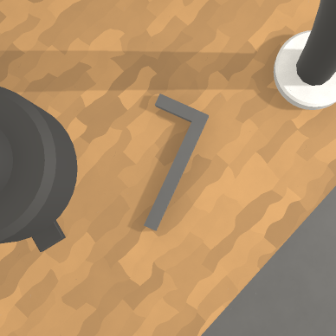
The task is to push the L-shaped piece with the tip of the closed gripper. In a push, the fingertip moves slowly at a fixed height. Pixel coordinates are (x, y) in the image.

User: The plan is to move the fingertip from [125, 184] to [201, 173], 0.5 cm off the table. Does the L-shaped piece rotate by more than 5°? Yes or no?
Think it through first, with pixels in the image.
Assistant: In the image, it goes mostly right.
The center of mass is at [176, 154].
The push's line passes below the center of mass.
Pushing right, below the center of mass, turns it counterclockwise.
Answer: Yes
